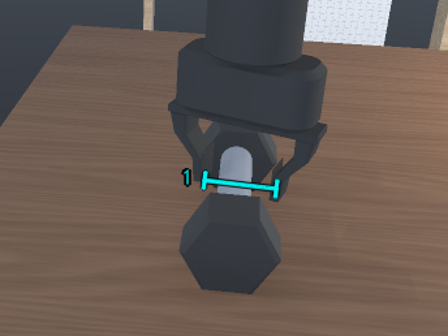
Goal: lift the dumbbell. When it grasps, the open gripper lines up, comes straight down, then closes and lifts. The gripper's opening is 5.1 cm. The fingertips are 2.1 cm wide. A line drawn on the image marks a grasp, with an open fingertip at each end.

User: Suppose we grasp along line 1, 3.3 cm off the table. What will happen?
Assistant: It slips out of the fingers as they lift.
